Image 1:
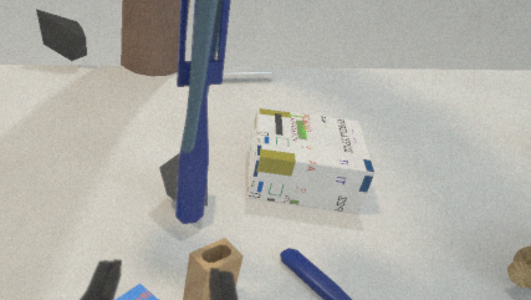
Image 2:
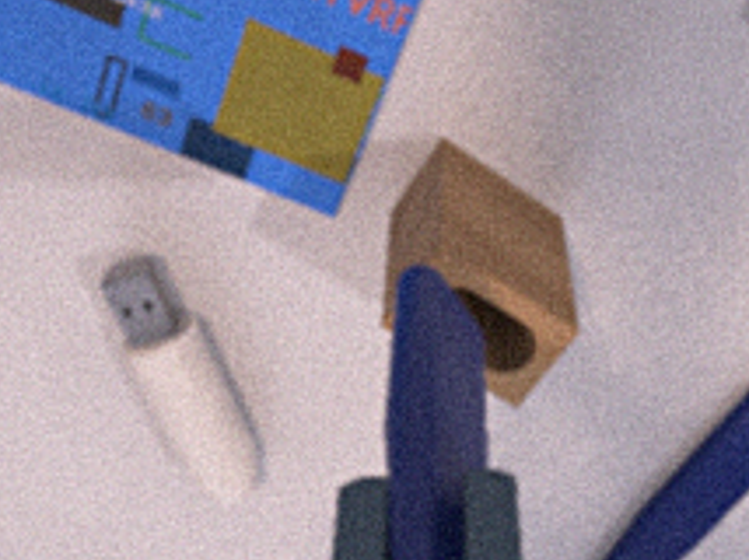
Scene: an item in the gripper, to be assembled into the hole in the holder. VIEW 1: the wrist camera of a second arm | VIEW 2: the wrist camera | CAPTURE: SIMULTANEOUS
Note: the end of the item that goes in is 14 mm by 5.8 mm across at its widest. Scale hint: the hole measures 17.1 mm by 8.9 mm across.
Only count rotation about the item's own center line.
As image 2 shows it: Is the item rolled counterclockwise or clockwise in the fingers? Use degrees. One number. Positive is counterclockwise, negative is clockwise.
29
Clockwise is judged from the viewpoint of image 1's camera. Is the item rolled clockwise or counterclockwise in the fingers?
counterclockwise
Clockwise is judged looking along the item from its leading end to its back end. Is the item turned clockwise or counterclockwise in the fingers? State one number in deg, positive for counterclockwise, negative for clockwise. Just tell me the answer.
-29
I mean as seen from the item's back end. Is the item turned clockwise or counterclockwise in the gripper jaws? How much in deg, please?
counterclockwise, 29 degrees
